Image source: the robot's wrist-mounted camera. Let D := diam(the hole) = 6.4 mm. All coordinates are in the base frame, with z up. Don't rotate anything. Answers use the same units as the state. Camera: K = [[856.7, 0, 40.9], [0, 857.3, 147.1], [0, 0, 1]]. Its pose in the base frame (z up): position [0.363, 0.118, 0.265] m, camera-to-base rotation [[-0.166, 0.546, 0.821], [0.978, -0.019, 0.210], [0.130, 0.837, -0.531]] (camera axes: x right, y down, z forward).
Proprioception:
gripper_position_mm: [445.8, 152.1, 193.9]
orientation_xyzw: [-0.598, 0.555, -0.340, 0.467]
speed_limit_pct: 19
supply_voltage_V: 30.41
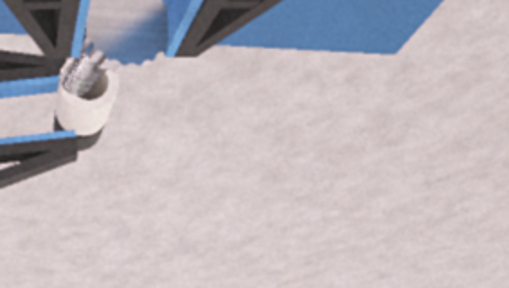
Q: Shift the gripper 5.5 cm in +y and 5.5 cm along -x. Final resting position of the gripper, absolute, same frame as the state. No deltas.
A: [390.8, 207.1, 193.9]
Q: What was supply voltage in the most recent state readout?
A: 30.41 V
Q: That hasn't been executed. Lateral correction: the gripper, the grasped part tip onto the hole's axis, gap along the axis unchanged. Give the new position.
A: [444.9, 154.7, 192.7]
